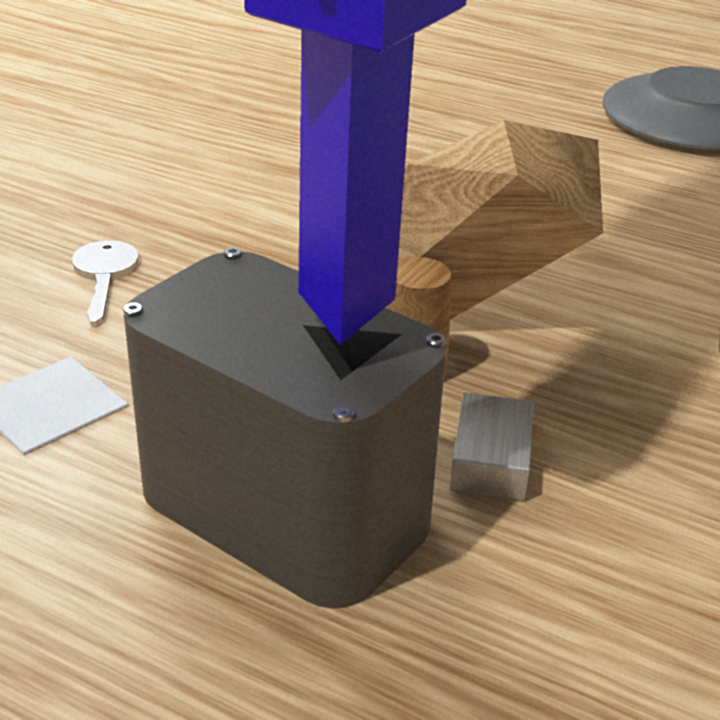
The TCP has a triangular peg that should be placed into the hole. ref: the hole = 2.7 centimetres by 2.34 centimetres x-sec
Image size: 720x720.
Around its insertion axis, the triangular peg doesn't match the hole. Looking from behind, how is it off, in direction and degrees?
Counter-clockwise by 3°
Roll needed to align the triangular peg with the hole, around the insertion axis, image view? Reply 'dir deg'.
cw 3
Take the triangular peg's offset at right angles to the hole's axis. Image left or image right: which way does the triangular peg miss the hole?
Image left
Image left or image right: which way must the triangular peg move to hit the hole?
Image right
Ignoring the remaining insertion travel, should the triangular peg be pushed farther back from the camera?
No.
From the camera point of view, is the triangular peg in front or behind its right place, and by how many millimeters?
Behind, 2 mm
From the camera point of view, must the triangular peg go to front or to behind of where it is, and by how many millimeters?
To front, 2 mm
